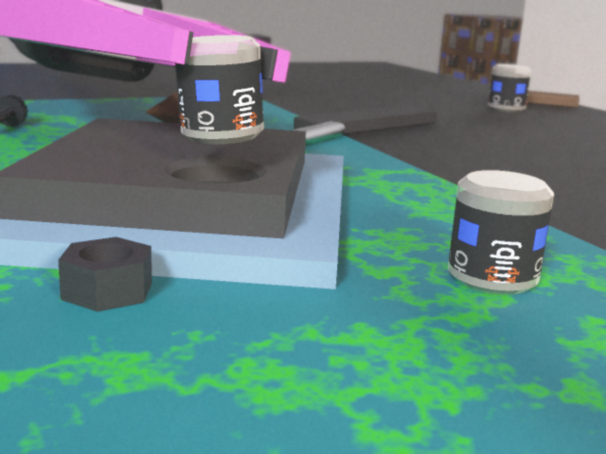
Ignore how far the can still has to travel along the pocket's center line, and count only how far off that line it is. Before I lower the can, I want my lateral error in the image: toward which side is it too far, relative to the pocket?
The right.
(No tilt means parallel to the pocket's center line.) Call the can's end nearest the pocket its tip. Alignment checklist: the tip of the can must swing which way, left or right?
left
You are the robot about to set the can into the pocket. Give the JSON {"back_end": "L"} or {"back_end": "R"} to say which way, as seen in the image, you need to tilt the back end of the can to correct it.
{"back_end": "R"}
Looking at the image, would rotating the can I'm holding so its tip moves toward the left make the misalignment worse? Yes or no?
No
